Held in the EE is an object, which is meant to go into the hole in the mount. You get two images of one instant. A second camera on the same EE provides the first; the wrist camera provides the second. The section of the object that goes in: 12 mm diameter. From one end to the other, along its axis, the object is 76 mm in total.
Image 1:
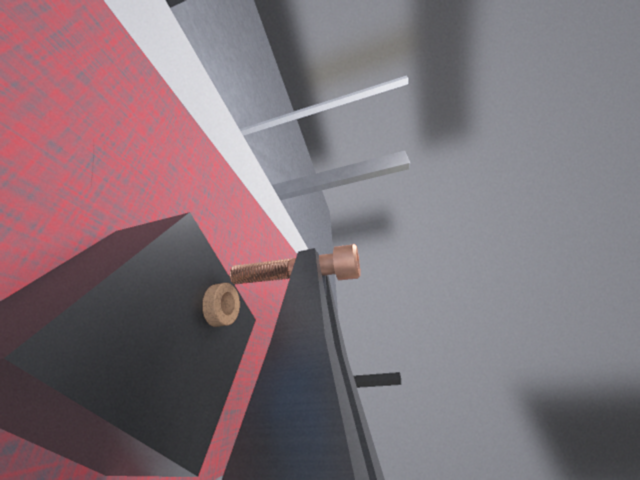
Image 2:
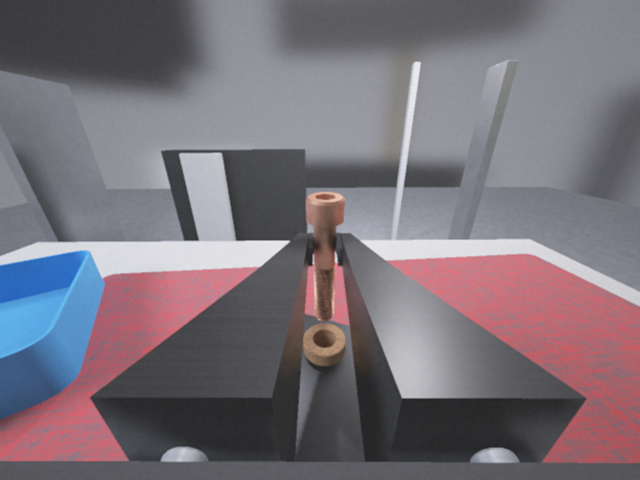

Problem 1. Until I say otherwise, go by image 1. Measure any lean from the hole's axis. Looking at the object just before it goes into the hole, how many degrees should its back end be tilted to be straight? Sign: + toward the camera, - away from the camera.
-2°
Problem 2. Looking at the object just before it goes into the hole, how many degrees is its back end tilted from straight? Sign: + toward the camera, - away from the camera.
+2°
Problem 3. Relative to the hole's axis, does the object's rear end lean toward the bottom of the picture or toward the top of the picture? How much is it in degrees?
Down, 4°
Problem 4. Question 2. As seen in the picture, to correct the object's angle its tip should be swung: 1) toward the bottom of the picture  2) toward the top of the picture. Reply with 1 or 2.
1
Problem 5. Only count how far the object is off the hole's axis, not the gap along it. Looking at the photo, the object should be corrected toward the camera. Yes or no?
Yes
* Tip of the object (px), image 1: [235, 274]
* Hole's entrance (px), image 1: [228, 303]
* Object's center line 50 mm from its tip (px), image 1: [312, 266]
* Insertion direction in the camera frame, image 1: [-0.96, 0.19, 0.20]
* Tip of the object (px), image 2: [323, 314]
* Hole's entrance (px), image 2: [324, 338]
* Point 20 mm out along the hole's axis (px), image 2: [324, 309]
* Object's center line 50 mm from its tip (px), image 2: [324, 244]
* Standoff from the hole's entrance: 0.5 mm
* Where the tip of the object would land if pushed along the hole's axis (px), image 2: [323, 315]
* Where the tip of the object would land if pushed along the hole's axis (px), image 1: [234, 275]
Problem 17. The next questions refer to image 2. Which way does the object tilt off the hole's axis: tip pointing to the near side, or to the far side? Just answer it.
Far side
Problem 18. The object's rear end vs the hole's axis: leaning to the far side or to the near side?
Near side
